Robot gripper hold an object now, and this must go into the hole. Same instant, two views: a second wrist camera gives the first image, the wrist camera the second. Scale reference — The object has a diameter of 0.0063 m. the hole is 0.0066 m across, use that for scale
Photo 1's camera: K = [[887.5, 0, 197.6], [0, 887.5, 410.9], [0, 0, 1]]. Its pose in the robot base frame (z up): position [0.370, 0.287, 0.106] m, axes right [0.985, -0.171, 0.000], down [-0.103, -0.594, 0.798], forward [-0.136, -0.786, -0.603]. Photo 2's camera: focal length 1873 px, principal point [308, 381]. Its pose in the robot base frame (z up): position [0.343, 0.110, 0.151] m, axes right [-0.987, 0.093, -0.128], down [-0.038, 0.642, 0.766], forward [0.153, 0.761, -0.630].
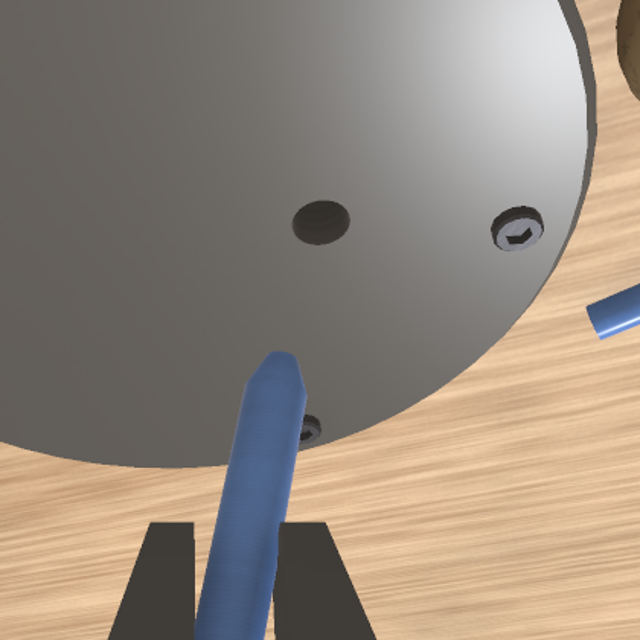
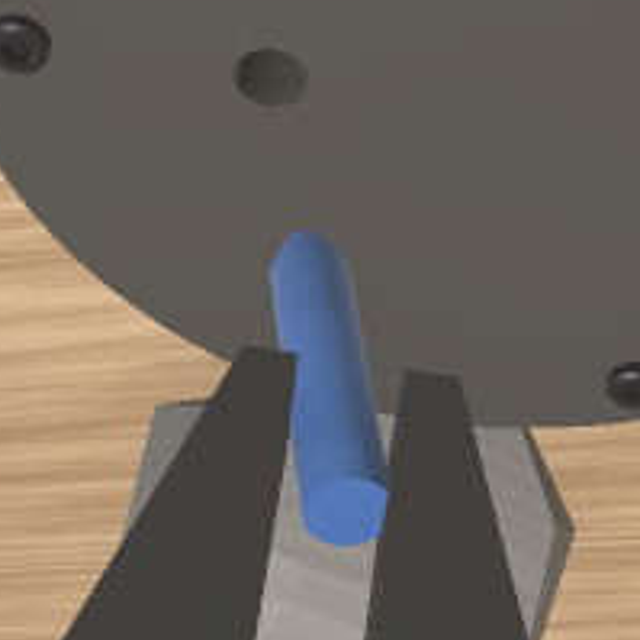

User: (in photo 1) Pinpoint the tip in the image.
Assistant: [282, 359]
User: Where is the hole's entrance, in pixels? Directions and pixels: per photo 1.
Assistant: [320, 223]
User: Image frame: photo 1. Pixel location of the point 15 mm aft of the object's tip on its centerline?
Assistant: [255, 495]
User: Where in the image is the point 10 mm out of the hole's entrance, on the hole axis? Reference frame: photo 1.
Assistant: [328, 285]
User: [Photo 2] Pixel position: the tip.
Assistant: [305, 245]
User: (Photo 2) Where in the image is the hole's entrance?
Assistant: [271, 78]
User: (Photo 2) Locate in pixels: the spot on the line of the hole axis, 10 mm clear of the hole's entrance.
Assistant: [254, 157]
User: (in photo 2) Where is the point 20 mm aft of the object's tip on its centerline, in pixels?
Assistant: [331, 407]
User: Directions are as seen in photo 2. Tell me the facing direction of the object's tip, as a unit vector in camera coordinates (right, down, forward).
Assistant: [-0.10, -0.64, 0.76]
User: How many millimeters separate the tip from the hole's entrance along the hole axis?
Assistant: 19.8 mm
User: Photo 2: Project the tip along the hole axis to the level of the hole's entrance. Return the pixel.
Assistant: [334, 81]
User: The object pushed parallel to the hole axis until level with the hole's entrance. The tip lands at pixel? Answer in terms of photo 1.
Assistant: [272, 228]
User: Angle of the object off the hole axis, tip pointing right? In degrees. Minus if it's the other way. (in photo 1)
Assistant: 13.7
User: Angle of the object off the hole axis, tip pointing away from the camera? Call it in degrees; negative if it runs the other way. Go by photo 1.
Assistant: -9.6
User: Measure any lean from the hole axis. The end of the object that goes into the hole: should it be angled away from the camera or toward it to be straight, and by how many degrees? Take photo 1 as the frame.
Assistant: Away from the camera, 9.6°
